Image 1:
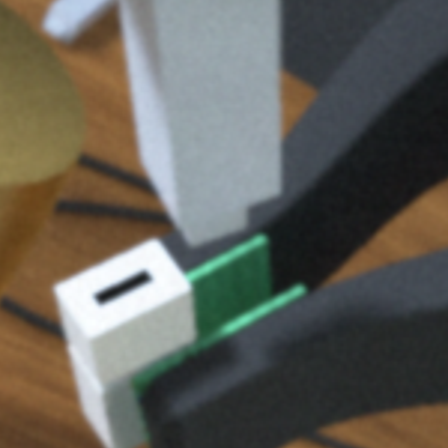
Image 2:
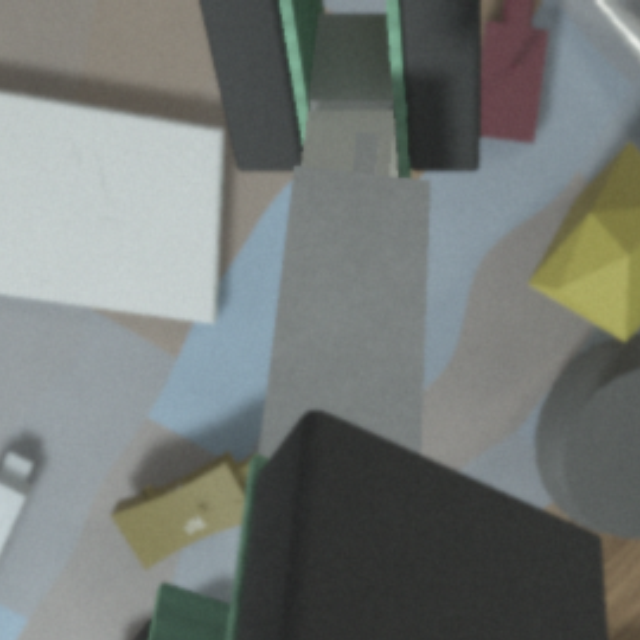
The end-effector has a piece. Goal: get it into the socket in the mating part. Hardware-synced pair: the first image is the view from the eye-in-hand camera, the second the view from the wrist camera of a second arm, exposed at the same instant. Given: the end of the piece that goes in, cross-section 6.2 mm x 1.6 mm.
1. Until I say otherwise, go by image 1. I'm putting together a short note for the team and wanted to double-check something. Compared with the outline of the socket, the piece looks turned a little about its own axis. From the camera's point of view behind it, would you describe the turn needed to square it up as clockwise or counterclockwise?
Counterclockwise

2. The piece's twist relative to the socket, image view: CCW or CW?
CW

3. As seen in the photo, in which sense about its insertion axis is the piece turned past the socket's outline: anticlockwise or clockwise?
clockwise

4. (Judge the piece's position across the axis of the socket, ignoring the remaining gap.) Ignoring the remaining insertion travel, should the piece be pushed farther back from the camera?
No.

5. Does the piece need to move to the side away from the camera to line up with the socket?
No

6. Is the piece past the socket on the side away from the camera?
Yes

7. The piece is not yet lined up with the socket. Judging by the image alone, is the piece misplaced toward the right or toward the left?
Toward the right

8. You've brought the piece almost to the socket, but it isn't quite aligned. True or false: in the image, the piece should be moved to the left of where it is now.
True
